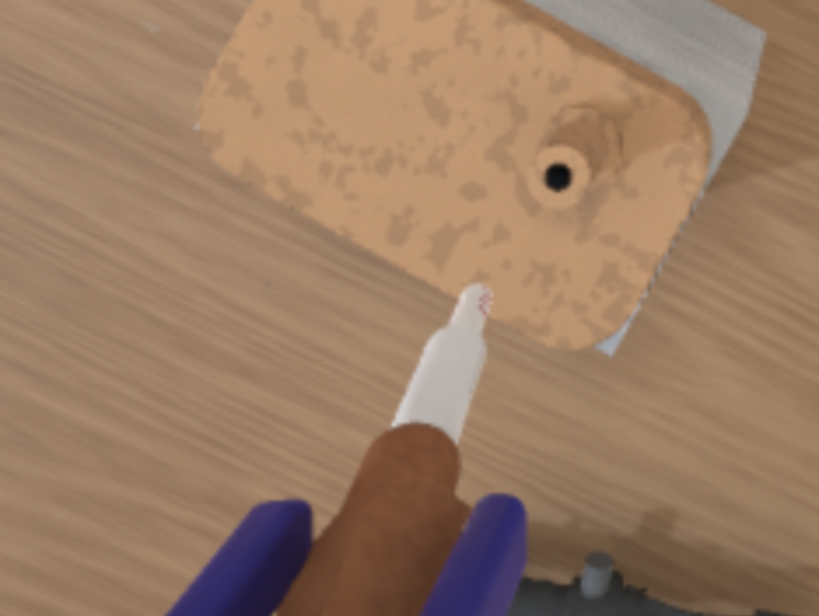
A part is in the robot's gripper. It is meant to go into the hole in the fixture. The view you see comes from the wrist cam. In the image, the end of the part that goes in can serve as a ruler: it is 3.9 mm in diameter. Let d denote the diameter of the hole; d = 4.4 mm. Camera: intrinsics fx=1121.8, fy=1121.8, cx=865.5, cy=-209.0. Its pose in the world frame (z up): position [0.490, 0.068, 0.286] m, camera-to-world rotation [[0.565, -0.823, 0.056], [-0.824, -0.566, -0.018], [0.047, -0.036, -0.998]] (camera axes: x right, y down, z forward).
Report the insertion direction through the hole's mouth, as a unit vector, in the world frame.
[0.00, 0.00, -1.00]
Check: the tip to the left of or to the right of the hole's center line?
Left
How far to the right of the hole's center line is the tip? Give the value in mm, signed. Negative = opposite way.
-4
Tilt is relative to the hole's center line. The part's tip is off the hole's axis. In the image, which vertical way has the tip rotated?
Up
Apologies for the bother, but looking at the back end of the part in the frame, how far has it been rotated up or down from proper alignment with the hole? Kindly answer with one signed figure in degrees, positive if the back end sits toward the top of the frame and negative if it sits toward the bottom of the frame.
-2.2°
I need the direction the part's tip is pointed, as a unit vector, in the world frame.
[-0.04, 0.13, -0.99]
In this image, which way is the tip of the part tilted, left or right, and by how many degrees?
Left, 7.2 degrees
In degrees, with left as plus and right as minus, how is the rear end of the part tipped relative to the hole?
-7.2°
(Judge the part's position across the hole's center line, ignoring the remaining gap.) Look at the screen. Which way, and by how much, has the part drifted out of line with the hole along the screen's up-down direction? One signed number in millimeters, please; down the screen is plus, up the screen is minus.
+7 mm
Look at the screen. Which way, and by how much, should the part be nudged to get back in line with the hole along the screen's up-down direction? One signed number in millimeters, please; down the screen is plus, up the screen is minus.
-7 mm
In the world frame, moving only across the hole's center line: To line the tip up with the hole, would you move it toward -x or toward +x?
+x
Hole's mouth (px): x=558, y=177
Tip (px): x=476, y=298
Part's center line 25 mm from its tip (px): x=436, y=404
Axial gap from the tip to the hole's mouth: 27 mm
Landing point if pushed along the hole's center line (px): x=529, y=225
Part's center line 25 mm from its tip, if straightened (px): x=405, y=397
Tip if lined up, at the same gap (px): x=510, y=241
